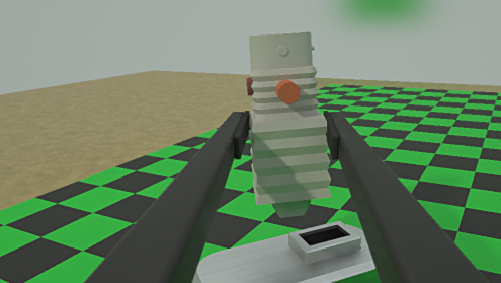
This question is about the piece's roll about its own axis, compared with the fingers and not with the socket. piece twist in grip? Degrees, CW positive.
-7°
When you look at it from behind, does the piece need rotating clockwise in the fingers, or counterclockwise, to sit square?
clockwise
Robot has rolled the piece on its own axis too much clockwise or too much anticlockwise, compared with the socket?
clockwise
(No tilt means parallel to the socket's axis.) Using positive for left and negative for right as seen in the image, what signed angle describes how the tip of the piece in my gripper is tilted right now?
-2°
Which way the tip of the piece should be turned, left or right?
It should be turned to the left.
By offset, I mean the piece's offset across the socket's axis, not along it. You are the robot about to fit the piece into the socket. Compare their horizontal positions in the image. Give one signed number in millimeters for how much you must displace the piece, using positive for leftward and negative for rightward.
-10.3 mm
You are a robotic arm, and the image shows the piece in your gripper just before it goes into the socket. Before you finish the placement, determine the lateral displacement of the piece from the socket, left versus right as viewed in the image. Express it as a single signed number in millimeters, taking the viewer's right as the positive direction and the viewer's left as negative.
-10.3 mm
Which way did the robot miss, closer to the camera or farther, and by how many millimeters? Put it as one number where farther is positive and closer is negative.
-3.0 mm
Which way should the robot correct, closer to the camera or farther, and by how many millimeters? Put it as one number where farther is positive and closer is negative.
+3.0 mm
